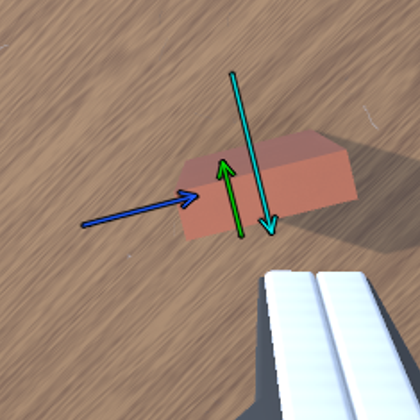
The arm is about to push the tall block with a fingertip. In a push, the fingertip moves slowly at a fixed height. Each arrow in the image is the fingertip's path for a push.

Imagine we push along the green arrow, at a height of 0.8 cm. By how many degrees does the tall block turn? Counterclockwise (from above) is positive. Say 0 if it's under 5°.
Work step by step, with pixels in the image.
The push goes from [241, 236] to [222, 162].
In the image, it goes mostly up.
The center of mass is at [258, 176]. Projected to the push's height, it's at [253, 165].
The push's line passes left of the center of mass.
Pushing up, left of the center of mass, turns it clockwise.
Answer: -38
